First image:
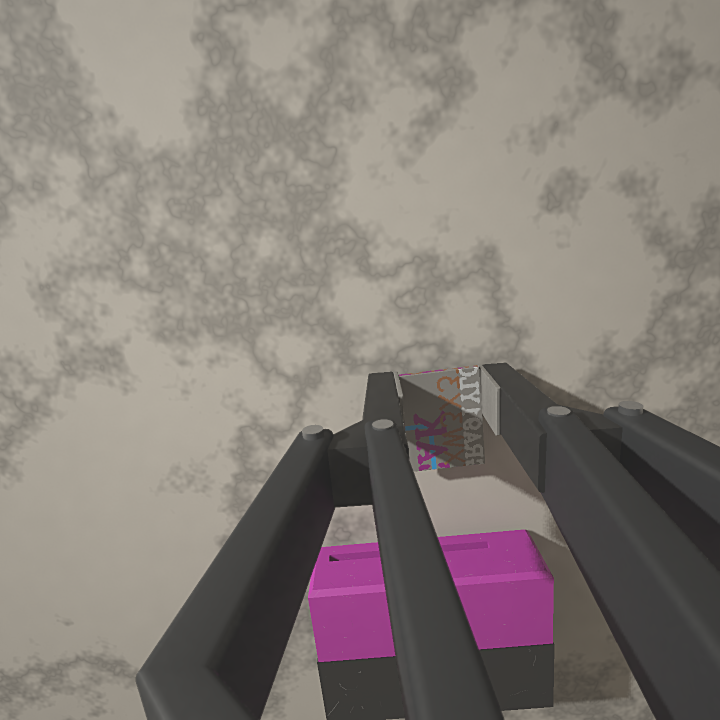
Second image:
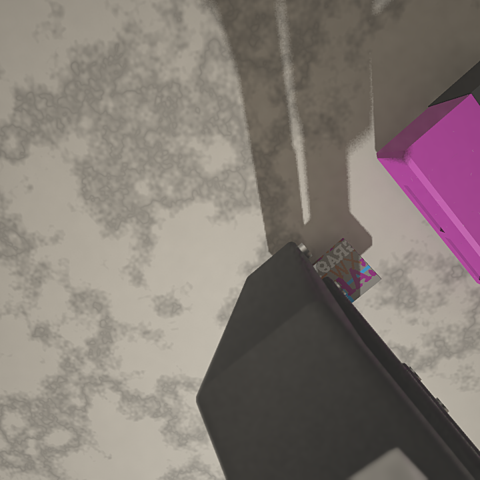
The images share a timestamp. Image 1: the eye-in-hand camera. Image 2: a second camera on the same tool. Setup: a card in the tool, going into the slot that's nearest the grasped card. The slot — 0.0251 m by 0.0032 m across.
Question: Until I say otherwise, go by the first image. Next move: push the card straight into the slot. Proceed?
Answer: Yes. It's lined up and straight, so slide it straight in.
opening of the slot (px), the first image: [451, 547]
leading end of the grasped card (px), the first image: [446, 466]
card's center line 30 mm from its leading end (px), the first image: [438, 376]
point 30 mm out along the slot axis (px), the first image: [446, 467]
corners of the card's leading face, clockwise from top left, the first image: [408, 469], [483, 460], [485, 464], [409, 472]
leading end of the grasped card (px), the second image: [362, 258]
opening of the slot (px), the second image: [424, 209]
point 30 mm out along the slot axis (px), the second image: [363, 258]
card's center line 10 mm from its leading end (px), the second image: [343, 274]
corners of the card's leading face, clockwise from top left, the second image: [343, 237], [344, 238], [381, 279], [379, 277]
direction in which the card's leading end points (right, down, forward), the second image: [0.72, -0.67, -0.19]
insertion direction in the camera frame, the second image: [0.73, -0.66, -0.17]
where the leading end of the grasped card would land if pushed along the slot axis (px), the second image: [423, 208]
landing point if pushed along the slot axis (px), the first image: [451, 546]

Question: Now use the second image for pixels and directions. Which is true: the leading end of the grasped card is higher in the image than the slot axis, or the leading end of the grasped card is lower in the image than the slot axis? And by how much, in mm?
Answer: higher, 0.2 mm
